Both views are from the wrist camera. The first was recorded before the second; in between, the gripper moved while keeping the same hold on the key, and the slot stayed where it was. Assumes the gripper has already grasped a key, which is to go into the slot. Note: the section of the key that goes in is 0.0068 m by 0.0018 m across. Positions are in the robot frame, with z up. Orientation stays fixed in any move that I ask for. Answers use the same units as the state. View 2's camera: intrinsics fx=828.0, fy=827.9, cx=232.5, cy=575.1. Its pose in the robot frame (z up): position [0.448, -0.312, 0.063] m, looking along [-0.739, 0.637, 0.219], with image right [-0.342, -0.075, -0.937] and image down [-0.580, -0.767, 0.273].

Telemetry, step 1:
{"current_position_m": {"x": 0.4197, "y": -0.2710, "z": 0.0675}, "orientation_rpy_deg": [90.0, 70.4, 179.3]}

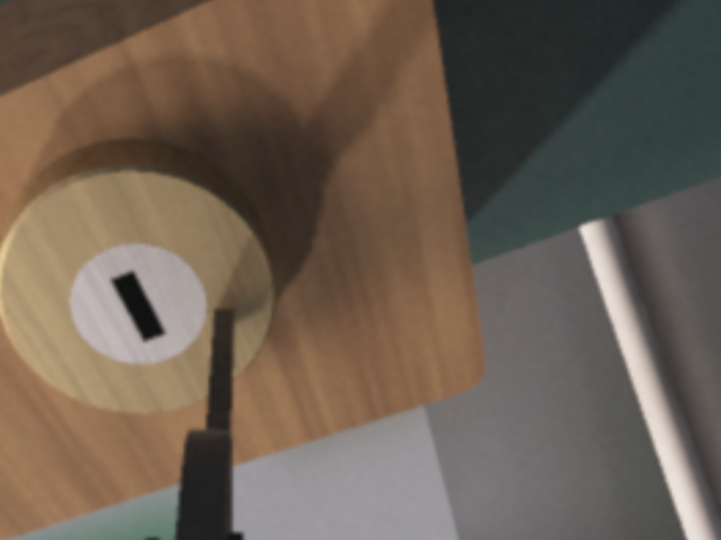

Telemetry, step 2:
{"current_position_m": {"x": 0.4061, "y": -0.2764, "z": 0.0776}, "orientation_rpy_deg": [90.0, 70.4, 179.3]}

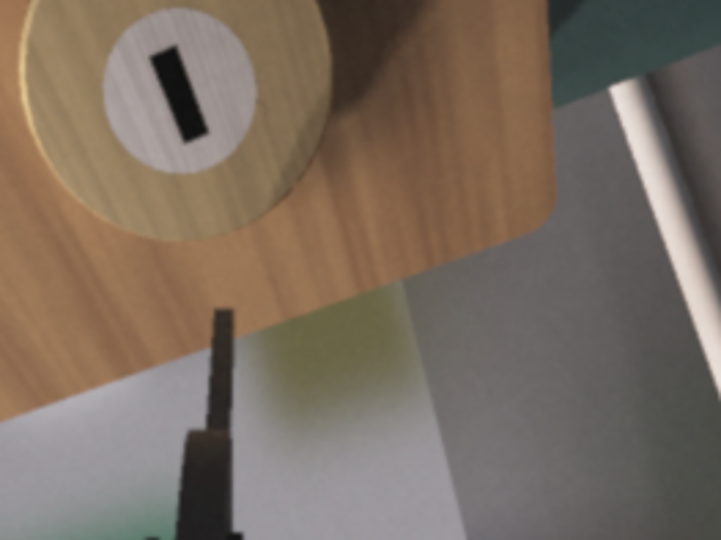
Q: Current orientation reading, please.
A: [90.0, 70.4, 179.3]
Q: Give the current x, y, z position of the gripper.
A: {"x": 0.4061, "y": -0.2764, "z": 0.0776}
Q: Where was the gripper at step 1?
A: {"x": 0.4197, "y": -0.2710, "z": 0.0675}
